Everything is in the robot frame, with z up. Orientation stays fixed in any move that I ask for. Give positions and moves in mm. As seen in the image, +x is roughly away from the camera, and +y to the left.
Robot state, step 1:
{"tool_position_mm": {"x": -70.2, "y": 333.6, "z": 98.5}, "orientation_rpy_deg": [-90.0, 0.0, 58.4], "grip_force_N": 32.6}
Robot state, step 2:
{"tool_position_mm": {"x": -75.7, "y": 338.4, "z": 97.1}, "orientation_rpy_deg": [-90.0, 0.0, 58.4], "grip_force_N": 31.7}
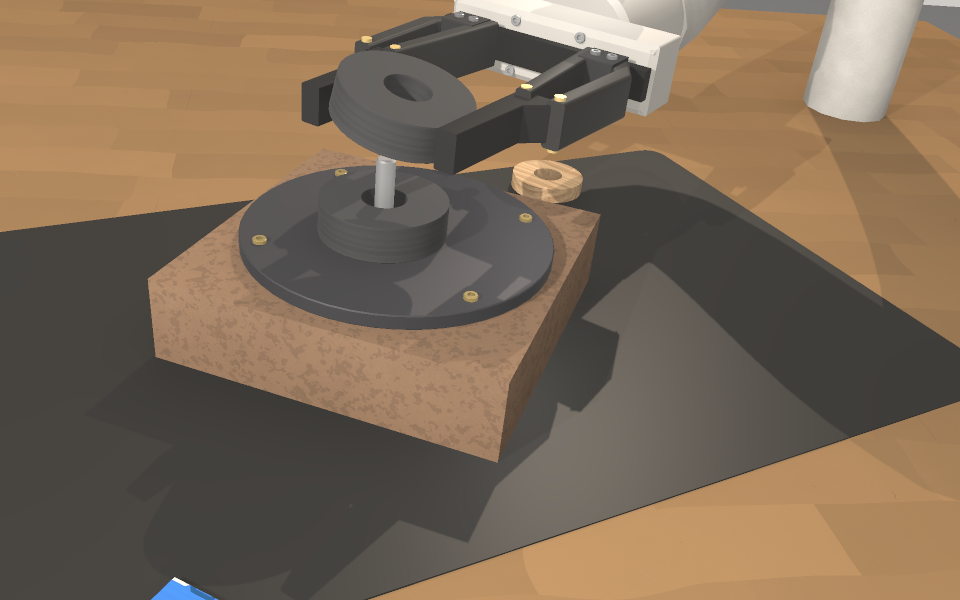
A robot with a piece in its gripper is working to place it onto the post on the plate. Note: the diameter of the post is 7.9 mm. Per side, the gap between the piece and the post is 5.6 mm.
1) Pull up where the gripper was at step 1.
{"x": -70.2, "y": 333.6, "z": 98.5}
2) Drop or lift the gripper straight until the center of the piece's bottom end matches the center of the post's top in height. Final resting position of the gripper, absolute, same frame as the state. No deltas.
{"x": -75.7, "y": 338.4, "z": 79.3}
